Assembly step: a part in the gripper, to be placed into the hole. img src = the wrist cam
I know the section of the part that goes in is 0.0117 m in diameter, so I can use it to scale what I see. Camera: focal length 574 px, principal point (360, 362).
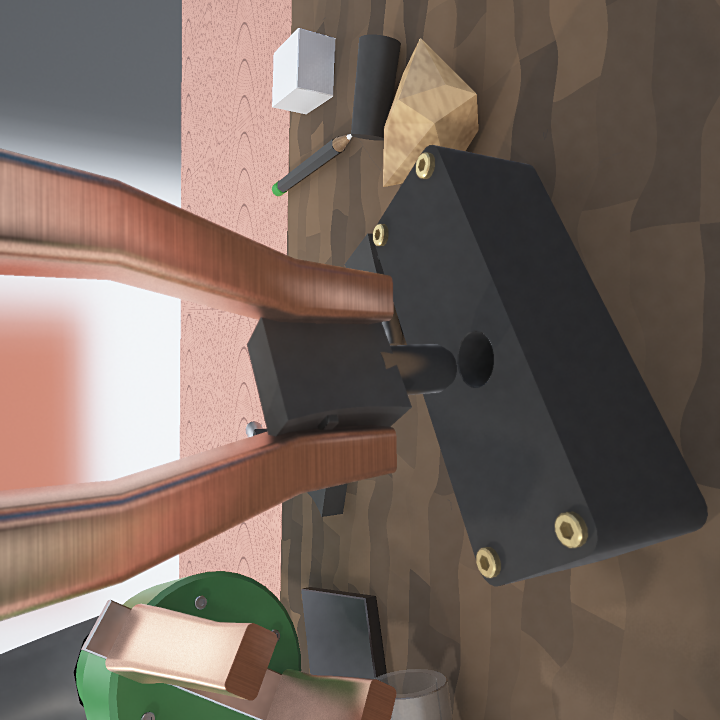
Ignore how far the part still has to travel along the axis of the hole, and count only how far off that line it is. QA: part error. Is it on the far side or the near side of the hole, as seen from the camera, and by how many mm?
Far side, 3.8 mm

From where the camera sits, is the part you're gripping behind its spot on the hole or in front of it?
Behind

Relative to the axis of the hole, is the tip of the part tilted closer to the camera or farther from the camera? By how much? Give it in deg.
2° farther

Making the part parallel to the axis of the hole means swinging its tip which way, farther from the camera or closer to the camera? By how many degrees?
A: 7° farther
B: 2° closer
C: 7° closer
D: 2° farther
B

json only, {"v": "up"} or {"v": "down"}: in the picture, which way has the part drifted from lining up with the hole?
{"v": "down"}

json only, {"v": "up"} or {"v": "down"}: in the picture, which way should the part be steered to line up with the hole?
{"v": "up"}
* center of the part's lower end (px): (445, 367)
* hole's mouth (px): (474, 359)
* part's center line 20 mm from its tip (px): (374, 372)
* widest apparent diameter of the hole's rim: 55 px
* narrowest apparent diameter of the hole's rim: 35 px
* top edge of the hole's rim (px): (474, 331)
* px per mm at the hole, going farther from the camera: 2.7
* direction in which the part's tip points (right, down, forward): [0.87, -0.05, 0.50]
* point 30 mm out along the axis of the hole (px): (365, 360)
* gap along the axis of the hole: 6.0 mm
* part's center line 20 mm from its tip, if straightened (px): (373, 368)
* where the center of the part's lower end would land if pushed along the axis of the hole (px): (465, 367)
